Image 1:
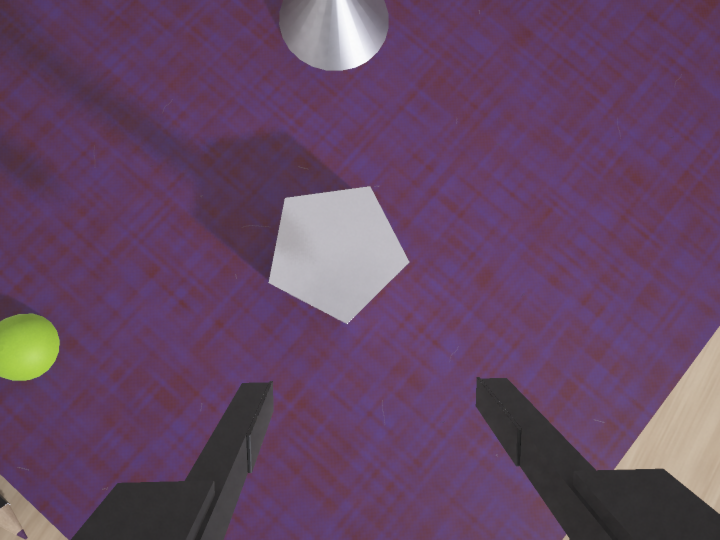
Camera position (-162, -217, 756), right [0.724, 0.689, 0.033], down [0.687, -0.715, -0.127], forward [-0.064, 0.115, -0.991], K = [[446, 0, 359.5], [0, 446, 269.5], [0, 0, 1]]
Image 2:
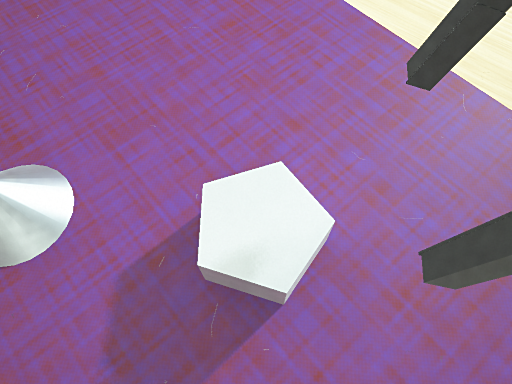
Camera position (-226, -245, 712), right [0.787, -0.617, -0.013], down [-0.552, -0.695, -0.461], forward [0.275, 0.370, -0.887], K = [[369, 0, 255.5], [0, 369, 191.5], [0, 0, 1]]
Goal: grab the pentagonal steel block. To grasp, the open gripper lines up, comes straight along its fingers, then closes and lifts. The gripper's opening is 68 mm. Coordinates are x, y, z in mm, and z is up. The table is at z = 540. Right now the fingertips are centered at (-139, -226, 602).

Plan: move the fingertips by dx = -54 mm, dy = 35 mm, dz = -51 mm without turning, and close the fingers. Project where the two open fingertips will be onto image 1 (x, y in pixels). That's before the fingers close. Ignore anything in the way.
(261, 240) and (407, 239)

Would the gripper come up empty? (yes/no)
no
